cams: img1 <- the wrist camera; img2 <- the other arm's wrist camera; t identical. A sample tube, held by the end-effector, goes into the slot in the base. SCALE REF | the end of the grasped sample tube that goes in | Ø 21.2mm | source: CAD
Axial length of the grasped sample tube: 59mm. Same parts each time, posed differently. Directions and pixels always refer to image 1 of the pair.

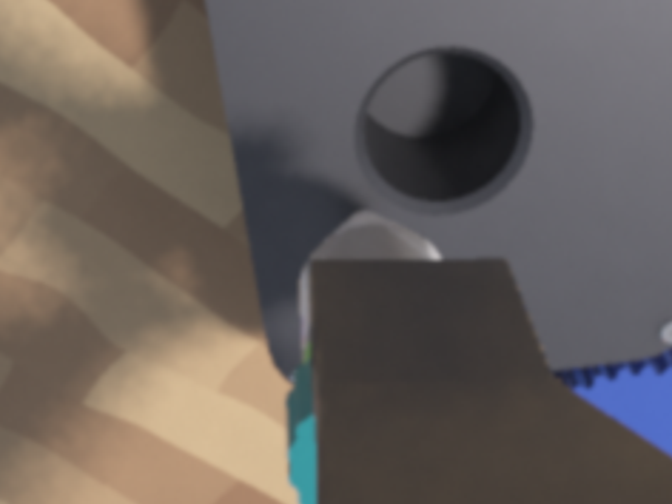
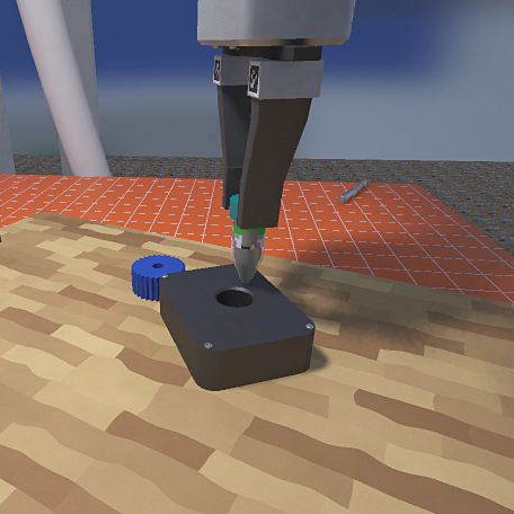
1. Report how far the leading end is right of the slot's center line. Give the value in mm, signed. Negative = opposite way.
-14.6
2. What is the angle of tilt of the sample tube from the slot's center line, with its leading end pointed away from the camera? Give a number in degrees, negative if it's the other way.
0.0
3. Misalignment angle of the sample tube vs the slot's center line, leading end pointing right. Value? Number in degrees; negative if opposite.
0.0
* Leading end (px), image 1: (364, 226)
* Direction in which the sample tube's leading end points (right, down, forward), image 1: [-0.05, -0.61, 0.79]

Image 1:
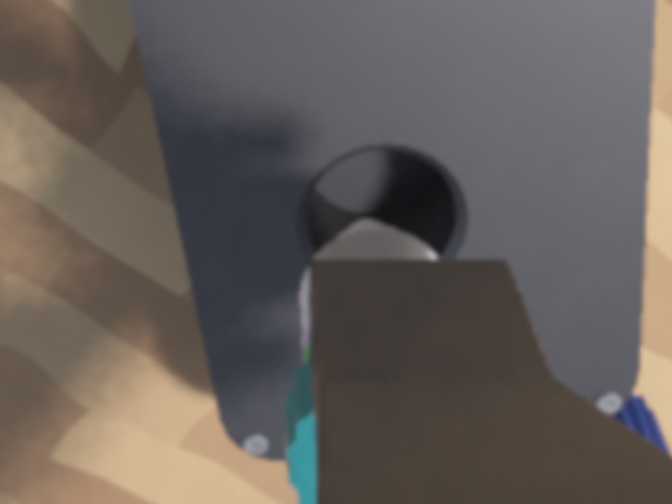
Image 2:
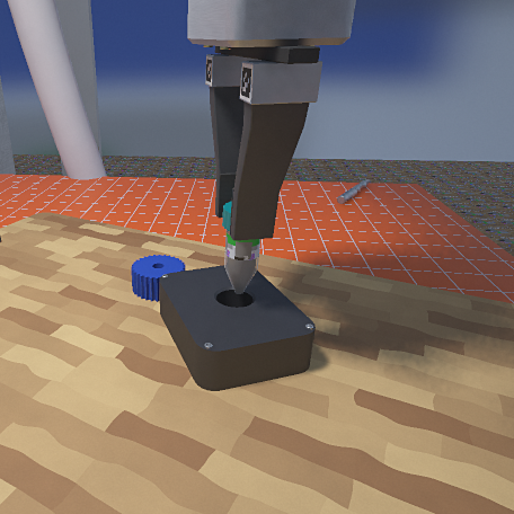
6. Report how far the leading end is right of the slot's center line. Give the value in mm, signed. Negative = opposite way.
-2.8
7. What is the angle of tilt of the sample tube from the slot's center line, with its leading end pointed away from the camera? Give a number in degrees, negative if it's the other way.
+2.3
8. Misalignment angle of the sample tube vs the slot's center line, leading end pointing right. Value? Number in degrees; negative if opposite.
-0.4
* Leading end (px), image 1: (365, 235)
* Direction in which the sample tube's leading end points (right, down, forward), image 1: [-0.04, -0.59, 0.81]
